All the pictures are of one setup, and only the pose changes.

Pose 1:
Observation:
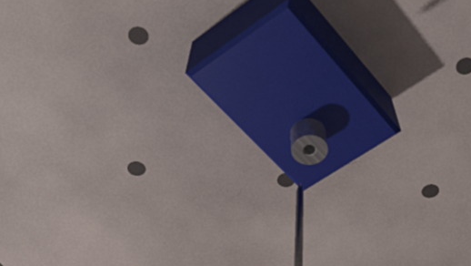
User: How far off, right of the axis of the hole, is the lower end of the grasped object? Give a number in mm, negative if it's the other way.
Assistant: -3.3
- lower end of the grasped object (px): (300,183)

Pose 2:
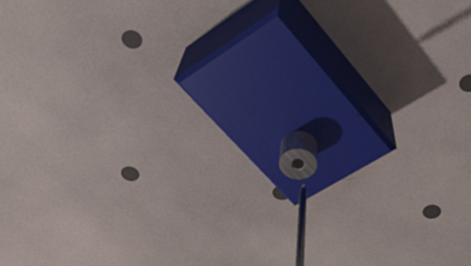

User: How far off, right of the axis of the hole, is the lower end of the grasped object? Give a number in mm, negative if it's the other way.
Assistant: 1.8
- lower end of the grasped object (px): (303,184)

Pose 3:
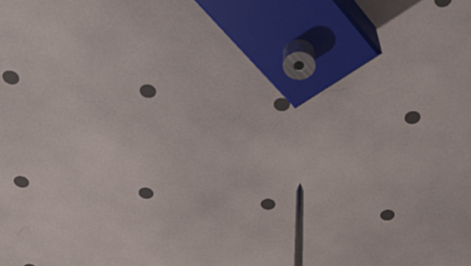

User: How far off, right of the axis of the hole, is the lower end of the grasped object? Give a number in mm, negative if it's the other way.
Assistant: -0.4
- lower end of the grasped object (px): (300,183)

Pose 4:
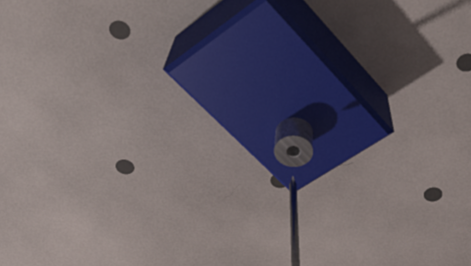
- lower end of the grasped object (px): (292,176)

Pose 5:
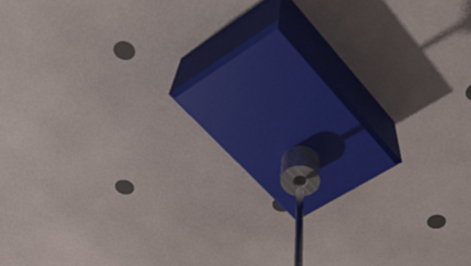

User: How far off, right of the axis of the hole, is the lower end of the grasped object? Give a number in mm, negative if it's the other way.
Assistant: 0.0
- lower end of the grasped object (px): (300,183)

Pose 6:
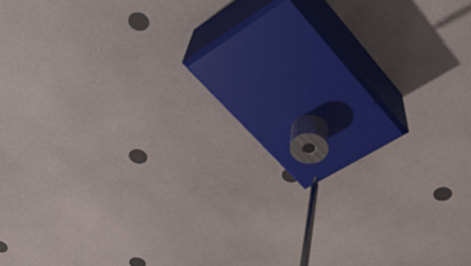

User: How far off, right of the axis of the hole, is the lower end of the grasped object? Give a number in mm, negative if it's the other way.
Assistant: 2.1
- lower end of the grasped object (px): (316,176)

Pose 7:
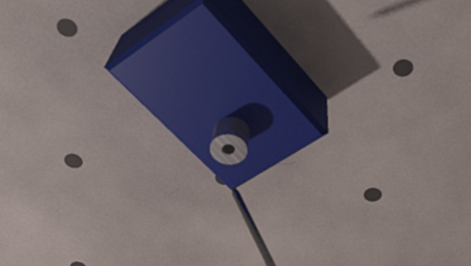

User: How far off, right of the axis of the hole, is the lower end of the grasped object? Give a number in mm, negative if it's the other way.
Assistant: 2.5
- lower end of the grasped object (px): (231,185)

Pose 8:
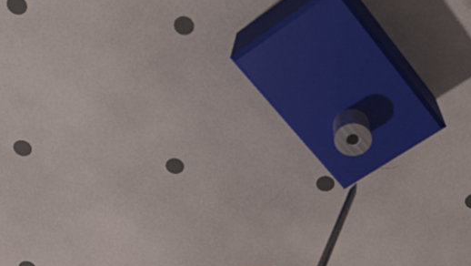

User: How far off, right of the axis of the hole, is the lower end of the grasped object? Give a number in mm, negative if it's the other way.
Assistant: -0.6
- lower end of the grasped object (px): (356,183)
